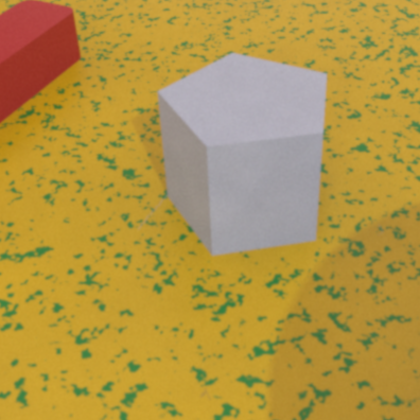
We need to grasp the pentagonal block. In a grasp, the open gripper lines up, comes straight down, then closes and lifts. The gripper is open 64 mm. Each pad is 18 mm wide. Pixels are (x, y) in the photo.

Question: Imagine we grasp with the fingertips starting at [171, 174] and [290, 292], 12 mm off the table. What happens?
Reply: A finger hits the pentagonal block on the way in.
